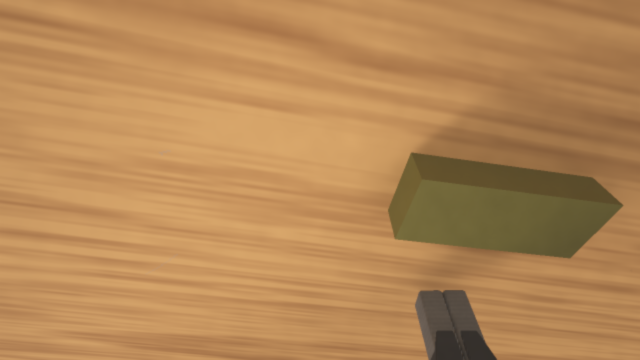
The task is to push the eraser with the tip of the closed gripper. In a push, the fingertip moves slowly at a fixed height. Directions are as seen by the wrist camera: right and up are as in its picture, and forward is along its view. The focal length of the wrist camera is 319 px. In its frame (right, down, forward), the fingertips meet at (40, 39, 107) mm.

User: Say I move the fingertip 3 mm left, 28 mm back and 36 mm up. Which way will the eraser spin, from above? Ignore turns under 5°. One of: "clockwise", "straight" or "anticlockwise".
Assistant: clockwise
